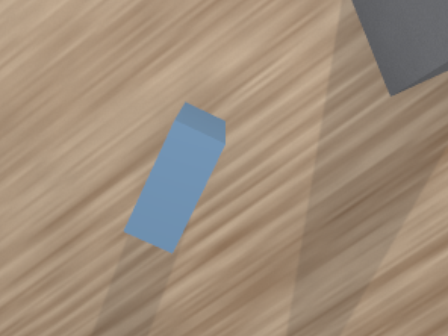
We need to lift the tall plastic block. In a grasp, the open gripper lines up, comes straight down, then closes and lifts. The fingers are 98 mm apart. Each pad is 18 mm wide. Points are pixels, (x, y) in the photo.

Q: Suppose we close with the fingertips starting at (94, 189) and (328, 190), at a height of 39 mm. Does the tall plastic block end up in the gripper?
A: Yes.
